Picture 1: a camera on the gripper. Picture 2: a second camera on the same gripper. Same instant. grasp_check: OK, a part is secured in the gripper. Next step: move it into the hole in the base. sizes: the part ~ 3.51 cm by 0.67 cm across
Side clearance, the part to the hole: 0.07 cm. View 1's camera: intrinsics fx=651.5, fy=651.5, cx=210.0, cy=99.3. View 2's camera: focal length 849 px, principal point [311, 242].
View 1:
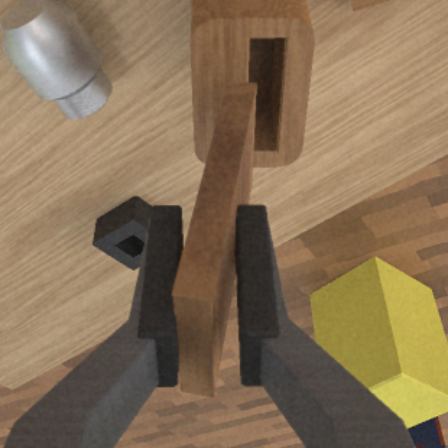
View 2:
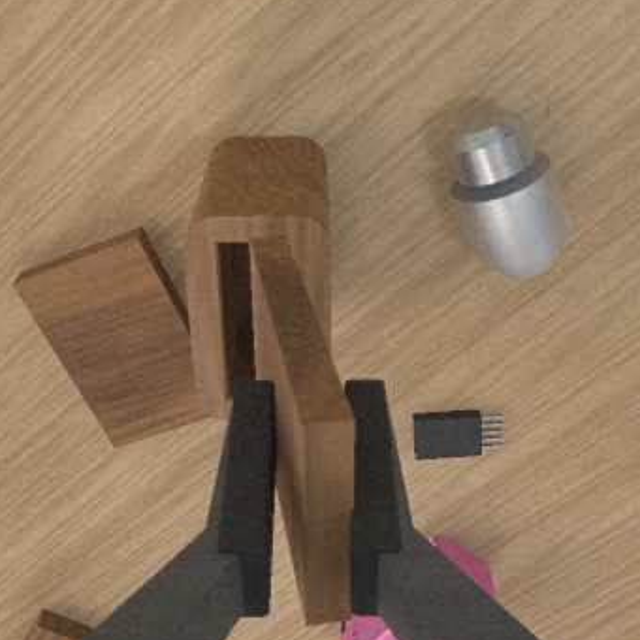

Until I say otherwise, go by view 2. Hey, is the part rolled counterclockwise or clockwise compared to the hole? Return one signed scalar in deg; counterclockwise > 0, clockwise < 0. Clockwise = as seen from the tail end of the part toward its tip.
0

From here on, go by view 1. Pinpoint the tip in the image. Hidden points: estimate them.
[240, 136]

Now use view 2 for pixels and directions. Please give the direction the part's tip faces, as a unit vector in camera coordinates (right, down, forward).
[-0.18, -0.42, 0.89]

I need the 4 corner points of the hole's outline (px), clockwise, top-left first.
[217, 243], [260, 243], [266, 398], [228, 399]

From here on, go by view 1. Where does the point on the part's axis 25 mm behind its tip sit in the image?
[223, 216]

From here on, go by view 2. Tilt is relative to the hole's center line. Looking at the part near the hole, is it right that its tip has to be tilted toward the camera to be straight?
Yes

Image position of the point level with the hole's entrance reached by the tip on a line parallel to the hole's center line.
[272, 300]

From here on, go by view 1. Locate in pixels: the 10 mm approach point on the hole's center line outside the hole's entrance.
[267, 127]

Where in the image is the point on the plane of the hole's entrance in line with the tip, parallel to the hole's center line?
[239, 117]

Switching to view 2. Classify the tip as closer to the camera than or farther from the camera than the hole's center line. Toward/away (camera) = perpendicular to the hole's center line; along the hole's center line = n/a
closer

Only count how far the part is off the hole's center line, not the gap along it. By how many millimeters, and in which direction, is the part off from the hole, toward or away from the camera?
6.3 mm toward the camera

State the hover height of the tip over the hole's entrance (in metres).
0.0071

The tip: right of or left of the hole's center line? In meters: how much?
0.0052 m right

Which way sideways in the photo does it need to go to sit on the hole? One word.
left

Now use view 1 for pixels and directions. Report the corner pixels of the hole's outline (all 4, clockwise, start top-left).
[249, 39], [285, 39], [276, 152], [245, 152]

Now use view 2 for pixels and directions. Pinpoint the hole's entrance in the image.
[243, 325]

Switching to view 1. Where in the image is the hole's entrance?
[264, 100]

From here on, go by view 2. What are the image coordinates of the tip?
[270, 319]

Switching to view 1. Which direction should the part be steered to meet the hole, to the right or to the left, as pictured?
It should be steered to the right.

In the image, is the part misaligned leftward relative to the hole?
Yes
